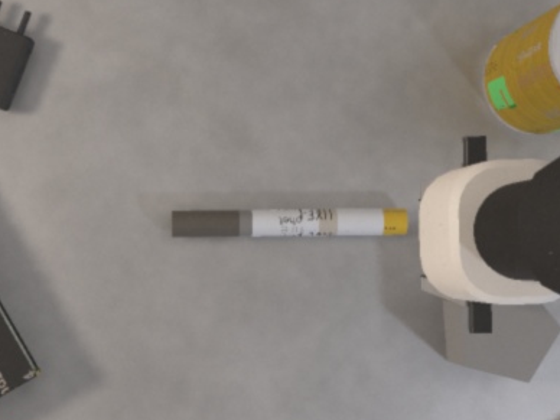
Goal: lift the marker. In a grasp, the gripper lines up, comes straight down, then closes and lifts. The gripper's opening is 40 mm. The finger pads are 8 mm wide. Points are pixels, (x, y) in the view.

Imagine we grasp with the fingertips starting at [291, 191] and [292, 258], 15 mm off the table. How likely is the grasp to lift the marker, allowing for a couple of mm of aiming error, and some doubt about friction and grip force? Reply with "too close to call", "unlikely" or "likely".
unlikely
